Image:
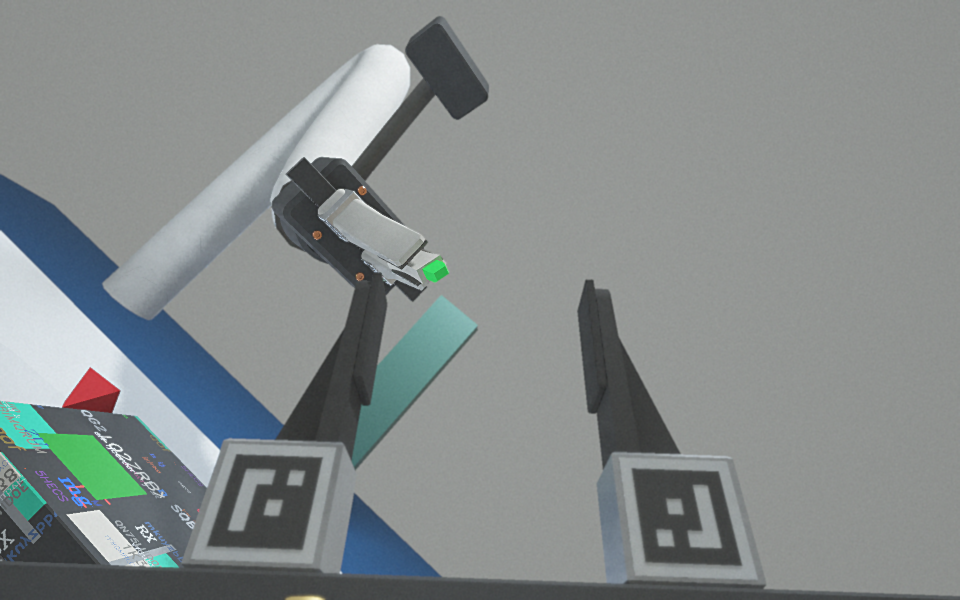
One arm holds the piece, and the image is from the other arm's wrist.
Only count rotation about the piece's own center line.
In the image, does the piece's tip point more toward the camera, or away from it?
toward
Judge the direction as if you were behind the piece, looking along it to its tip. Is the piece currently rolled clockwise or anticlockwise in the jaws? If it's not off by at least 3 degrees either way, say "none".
anticlockwise
